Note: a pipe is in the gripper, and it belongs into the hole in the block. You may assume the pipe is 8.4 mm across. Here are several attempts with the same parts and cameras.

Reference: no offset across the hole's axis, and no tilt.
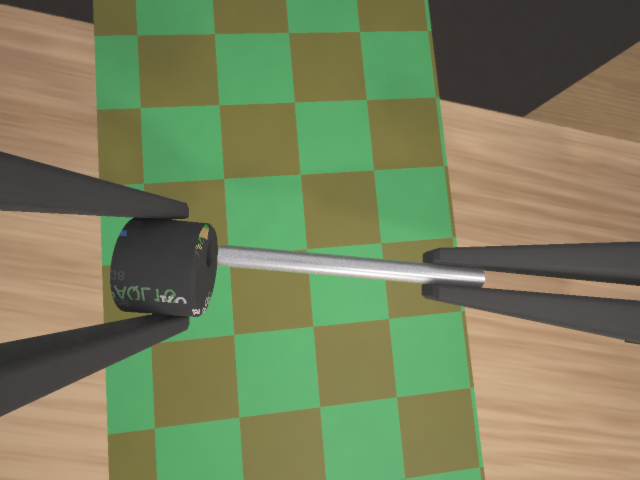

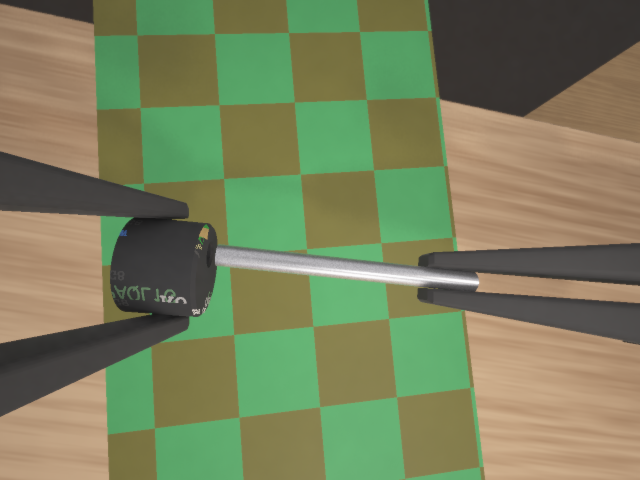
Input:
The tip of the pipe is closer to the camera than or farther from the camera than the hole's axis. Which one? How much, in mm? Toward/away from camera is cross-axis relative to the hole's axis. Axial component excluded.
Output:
0.0 mm
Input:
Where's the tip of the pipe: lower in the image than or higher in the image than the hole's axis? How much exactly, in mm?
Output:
Lower, 0.1 mm
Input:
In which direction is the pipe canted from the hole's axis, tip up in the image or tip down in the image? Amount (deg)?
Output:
Up, 1.0 degrees

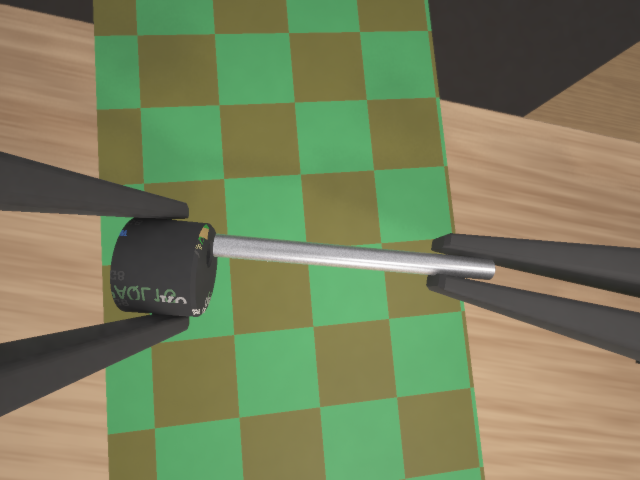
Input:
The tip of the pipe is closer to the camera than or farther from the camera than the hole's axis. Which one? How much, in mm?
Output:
Closer, 8.2 mm
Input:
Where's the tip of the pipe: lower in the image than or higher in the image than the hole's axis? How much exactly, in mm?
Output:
Higher, 3.5 mm
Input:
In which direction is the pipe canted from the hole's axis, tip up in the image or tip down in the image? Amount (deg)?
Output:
Down, 0.1 degrees

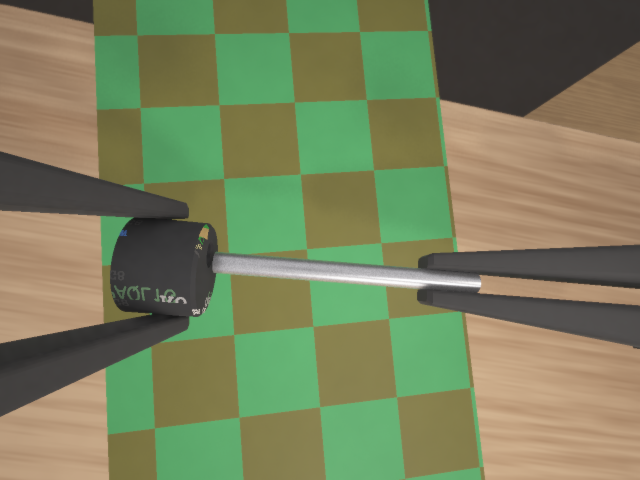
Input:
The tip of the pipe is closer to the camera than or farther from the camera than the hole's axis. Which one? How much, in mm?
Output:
Farther, 3.4 mm
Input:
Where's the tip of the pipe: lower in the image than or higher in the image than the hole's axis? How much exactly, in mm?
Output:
Lower, 3.0 mm
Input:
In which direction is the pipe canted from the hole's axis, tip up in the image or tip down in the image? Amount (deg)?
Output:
Down, 0.4 degrees

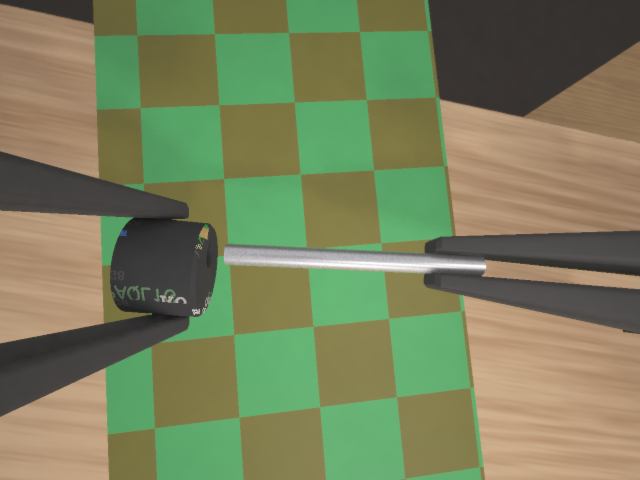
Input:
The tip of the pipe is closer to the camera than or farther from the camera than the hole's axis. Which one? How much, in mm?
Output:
Farther, 2.2 mm
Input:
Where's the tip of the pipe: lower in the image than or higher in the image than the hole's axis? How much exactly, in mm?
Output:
Higher, 0.6 mm
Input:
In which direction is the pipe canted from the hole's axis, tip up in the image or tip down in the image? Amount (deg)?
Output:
Down, 2.5 degrees

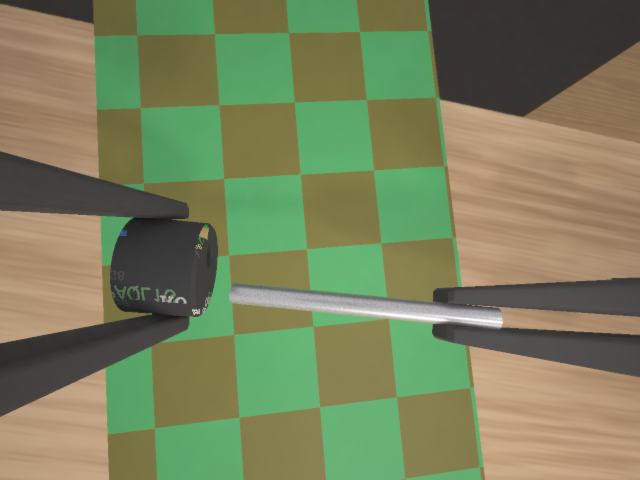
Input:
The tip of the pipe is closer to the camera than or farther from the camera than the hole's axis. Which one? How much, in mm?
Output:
Farther, 8.8 mm
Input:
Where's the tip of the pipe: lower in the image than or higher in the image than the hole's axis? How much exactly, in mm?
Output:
Lower, 14.2 mm

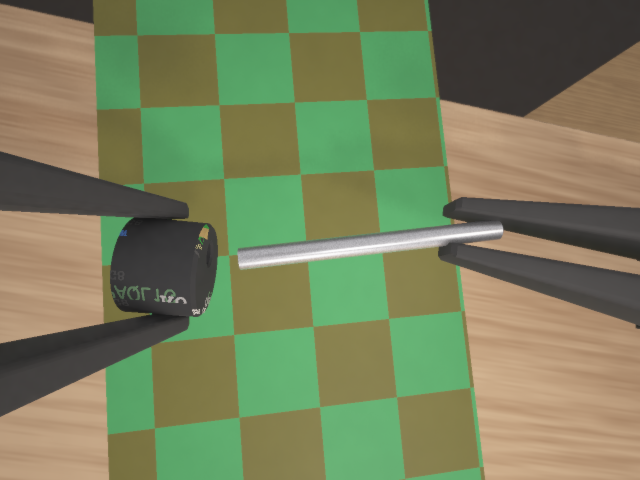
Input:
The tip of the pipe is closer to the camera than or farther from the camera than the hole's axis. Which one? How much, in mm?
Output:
Closer, 2.3 mm
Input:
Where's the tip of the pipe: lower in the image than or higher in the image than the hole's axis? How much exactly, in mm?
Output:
Lower, 0.8 mm
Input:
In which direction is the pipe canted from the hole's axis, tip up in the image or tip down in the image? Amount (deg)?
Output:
Down, 11.7 degrees

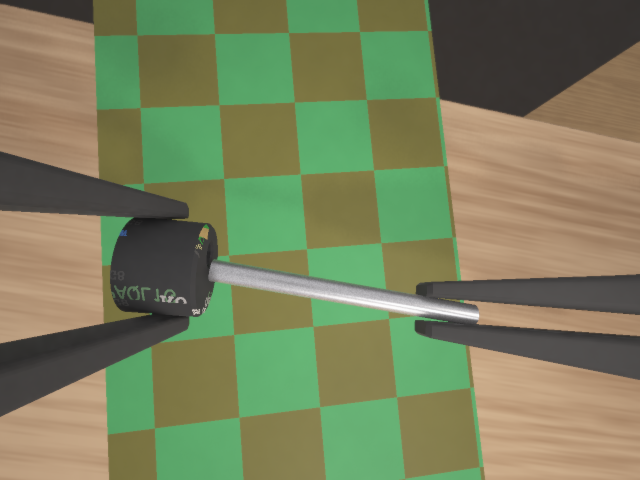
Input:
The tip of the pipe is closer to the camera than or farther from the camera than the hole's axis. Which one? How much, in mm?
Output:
Closer, 0.2 mm
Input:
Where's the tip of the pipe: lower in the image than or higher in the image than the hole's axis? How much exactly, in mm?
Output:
Lower, 5.9 mm
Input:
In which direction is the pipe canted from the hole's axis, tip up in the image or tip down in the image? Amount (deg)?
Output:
Up, 5.0 degrees
